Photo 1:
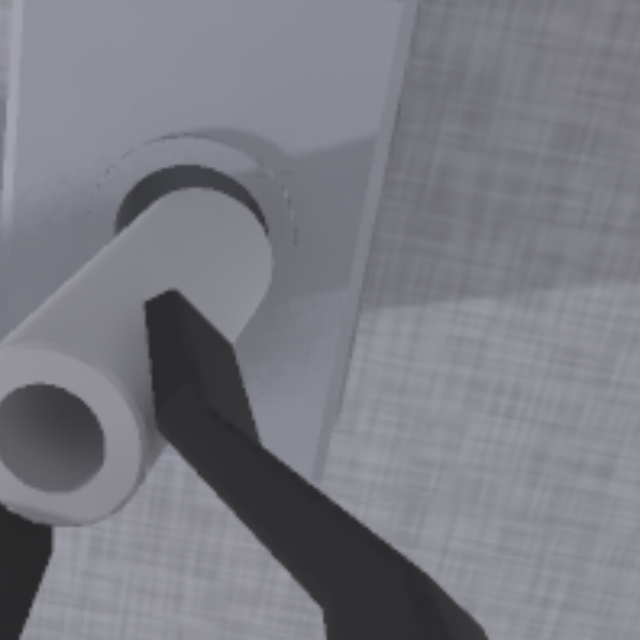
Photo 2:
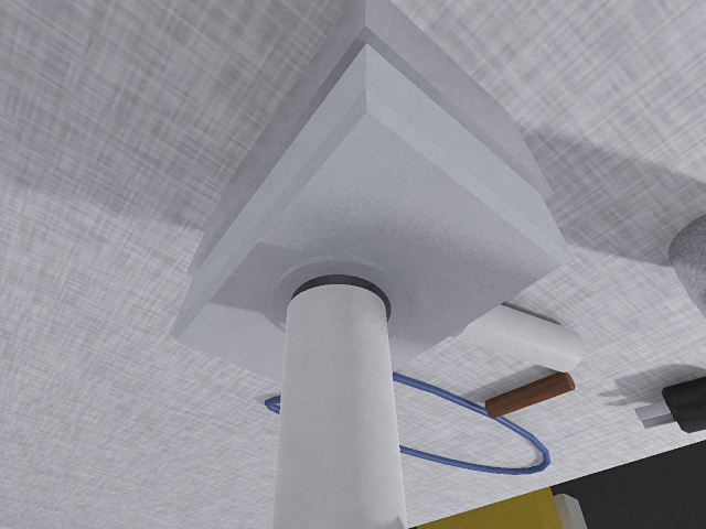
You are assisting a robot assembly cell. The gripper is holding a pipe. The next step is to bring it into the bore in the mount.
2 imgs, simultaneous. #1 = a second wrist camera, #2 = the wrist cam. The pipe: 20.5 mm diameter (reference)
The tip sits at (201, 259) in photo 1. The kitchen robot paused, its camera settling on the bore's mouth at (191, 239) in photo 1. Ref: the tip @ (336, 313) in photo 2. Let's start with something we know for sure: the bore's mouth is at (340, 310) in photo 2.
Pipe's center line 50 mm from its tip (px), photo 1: (82, 399)
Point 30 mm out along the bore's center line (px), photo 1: (158, 332)
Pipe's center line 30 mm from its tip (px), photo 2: (338, 468)
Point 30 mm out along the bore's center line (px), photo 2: (330, 448)
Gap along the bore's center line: 2.8 mm
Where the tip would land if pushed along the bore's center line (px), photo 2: (337, 303)
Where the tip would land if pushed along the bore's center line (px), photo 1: (203, 251)

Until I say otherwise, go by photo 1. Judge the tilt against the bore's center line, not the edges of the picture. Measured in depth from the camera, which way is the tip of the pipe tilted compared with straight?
Away from the camera

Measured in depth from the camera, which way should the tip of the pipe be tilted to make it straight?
Toward the camera

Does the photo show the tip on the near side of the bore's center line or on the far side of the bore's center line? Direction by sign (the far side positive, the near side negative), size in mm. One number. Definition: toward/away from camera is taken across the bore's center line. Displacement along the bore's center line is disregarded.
1.2

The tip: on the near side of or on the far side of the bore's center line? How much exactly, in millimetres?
Far side, 1.2 mm

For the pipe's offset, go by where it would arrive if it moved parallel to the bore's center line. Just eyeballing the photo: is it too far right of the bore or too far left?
It's too far right.

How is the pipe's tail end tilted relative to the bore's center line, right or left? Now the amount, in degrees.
Left, 9°

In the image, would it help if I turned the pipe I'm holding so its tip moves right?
No

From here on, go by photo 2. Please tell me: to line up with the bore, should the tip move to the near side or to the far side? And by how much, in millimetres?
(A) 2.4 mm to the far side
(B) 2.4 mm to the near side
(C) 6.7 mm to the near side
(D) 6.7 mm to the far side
A

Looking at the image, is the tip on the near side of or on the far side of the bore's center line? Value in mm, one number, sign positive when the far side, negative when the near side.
-2.4
